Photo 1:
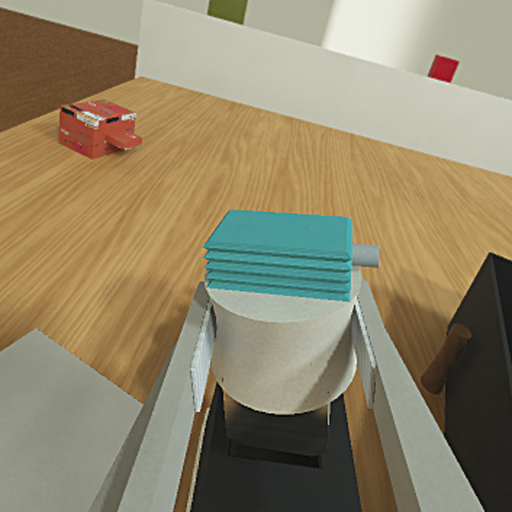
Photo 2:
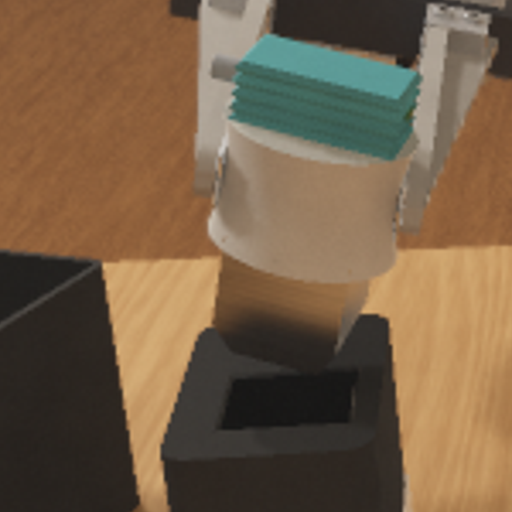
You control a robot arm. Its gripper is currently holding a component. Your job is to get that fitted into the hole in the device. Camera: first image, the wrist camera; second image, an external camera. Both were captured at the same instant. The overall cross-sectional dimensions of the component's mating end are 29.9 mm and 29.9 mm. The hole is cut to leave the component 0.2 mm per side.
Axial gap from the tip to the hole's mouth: 10.3 mm
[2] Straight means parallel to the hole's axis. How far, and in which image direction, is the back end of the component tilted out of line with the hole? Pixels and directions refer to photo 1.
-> 16° to the left
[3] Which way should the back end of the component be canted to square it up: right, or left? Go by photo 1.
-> It should be canted right.
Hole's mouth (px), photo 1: [276, 414]
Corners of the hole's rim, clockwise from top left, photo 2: [233, 375], [356, 367], [348, 421], [218, 429]
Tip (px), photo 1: [284, 418]
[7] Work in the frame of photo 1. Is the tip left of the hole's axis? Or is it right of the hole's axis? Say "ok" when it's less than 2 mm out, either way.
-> Right
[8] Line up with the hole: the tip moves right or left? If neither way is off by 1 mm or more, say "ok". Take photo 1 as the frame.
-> Left
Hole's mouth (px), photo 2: [288, 397]
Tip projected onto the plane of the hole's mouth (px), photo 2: [290, 383]
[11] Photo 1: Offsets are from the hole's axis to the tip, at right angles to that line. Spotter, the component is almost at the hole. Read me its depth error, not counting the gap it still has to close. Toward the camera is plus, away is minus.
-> +7.6 mm
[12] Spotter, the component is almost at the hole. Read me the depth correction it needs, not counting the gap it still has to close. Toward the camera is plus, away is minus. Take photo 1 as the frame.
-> -7.6 mm
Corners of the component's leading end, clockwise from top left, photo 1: [260, 387], [318, 395], [313, 456], [245, 445]
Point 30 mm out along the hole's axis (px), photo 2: [274, 280]
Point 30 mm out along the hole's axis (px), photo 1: [298, 356]
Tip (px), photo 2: [285, 344]
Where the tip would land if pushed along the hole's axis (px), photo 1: [277, 438]
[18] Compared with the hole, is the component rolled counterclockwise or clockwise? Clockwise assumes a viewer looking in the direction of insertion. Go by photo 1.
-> Clockwise
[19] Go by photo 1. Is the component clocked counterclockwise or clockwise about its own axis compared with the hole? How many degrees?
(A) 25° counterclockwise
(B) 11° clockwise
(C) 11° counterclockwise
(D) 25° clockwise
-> B
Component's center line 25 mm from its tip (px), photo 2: [301, 251]
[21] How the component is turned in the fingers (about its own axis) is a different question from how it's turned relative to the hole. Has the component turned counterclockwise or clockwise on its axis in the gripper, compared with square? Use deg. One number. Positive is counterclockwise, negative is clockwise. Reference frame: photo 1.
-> -10
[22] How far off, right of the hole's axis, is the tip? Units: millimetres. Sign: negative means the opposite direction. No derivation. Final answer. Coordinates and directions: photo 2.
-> 0.8
